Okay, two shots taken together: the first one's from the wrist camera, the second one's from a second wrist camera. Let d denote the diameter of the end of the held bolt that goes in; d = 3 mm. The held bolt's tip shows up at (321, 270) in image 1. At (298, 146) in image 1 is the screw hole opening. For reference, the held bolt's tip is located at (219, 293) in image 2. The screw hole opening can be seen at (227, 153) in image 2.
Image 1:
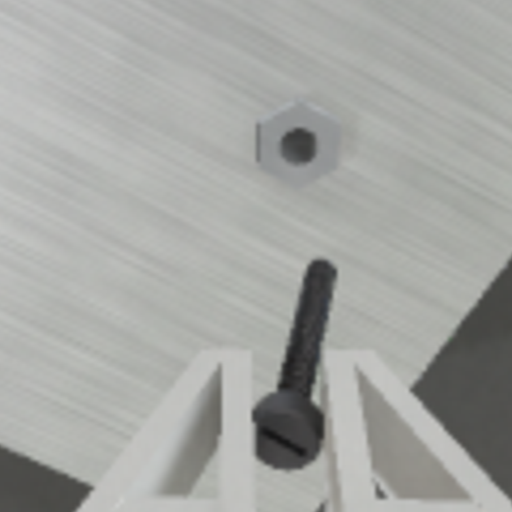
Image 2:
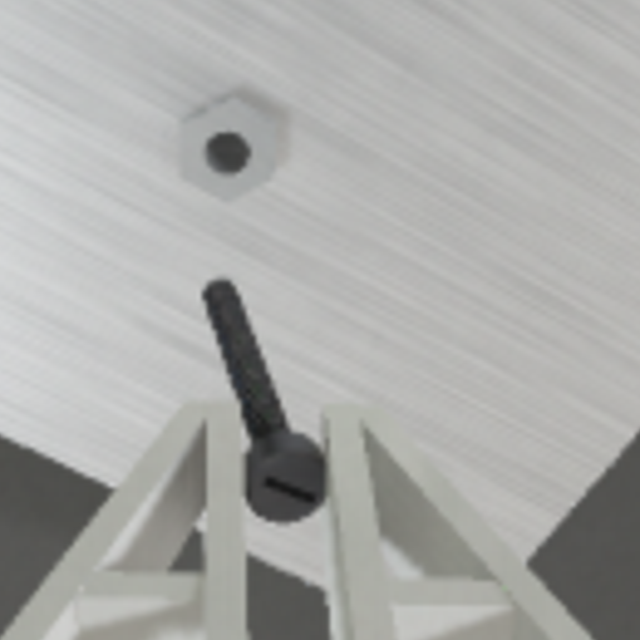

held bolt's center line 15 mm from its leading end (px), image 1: (302, 355)
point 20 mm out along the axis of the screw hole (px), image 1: (308, 224)
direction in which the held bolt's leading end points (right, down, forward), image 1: [0.18, -0.46, 0.87]
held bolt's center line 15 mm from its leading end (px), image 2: (254, 390)
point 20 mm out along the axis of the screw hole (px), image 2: (228, 240)
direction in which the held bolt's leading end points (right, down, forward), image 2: [-0.15, -0.46, 0.87]
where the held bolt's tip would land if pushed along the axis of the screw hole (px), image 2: (219, 153)
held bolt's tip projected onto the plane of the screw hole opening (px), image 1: (305, 147)

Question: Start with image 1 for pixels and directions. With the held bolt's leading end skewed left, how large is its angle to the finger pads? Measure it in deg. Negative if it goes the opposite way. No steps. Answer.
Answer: -9

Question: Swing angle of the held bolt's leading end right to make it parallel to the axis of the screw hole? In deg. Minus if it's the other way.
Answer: -9

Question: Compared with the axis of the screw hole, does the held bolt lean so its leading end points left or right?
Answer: right

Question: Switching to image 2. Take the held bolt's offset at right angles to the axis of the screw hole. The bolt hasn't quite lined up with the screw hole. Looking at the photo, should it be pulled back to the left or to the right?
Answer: It should be pulled back to the right.

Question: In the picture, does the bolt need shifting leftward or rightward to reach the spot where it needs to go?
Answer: It needs shifting rightward.
